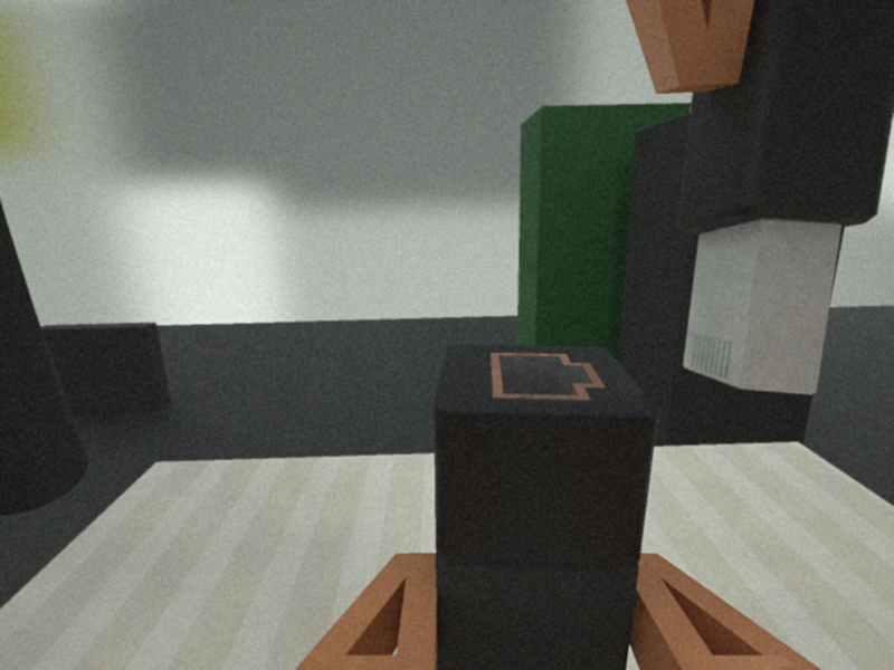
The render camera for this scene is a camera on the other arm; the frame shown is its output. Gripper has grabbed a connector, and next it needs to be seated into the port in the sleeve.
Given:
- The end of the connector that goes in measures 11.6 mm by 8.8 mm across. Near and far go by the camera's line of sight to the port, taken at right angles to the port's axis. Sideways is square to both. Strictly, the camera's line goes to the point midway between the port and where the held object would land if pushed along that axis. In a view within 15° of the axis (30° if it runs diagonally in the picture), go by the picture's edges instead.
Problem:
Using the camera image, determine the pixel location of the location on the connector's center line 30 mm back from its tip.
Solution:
[784, 65]

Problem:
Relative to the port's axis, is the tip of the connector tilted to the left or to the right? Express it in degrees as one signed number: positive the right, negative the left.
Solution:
0

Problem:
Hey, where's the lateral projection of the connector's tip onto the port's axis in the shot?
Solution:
[534, 362]

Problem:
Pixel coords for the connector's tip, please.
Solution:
[741, 379]

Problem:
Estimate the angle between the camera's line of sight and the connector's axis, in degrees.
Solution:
83°

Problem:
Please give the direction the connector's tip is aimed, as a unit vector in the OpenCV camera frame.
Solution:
[-0.07, 0.99, 0.10]

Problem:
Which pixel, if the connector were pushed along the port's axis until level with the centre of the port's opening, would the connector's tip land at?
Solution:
[739, 392]

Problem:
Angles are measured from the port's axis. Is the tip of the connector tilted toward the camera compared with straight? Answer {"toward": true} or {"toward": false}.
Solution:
{"toward": true}

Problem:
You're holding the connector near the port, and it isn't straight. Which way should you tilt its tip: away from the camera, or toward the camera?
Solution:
away

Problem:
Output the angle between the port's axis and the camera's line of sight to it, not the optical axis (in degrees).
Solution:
70°
